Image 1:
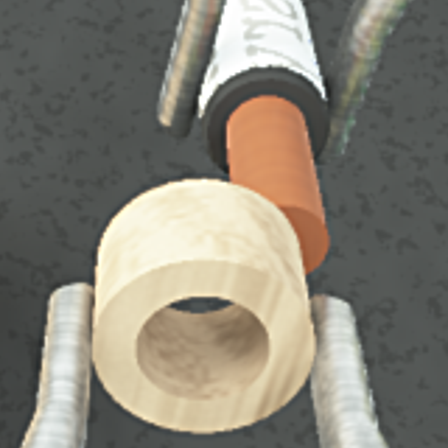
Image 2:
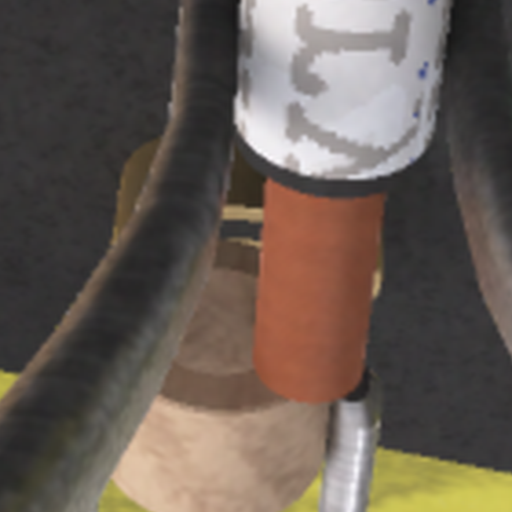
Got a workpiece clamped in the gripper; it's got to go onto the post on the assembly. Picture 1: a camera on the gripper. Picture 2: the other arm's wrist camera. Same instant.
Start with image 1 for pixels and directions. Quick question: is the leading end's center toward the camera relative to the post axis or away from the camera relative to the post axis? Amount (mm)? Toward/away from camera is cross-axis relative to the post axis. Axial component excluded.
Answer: away, 1.4 mm

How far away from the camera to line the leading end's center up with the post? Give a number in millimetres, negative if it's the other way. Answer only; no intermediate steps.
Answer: -1.4
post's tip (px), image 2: (307, 361)
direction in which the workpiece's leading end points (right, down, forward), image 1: [0.07, -0.57, 0.82]
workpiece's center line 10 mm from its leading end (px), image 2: (212, 403)
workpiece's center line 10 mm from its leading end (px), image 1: (201, 326)
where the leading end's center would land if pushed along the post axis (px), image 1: (198, 263)

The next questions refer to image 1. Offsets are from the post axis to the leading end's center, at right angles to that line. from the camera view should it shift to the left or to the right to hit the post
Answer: to the right

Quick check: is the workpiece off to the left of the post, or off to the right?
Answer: It's off to the left.
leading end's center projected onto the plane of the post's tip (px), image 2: (217, 317)
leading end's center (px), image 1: (198, 264)
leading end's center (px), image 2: (217, 319)
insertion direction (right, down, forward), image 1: [0.07, -0.57, 0.82]
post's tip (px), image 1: (282, 243)

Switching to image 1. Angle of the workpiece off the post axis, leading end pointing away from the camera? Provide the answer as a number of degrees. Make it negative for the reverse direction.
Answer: 0.0

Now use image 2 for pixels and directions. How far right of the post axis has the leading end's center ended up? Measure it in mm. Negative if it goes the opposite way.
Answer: -7.7
